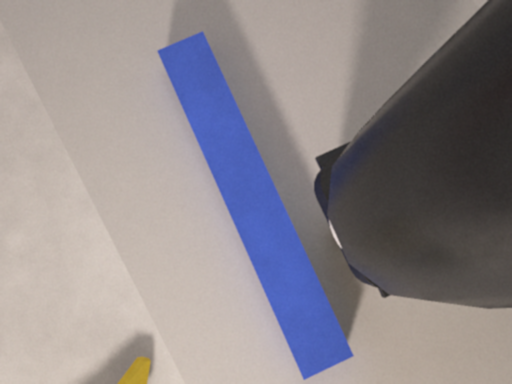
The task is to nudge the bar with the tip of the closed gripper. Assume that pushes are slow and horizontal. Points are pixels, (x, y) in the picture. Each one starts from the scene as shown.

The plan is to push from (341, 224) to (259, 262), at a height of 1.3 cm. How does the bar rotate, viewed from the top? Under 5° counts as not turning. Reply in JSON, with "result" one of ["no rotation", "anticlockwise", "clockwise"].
{"result": "clockwise"}

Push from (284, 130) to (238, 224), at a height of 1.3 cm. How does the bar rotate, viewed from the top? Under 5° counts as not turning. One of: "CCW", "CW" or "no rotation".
no rotation

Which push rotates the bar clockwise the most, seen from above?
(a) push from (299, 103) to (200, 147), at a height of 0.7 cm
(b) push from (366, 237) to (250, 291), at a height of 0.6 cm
(b)

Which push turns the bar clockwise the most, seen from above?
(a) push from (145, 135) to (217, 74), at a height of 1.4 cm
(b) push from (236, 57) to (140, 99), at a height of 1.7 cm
(a)
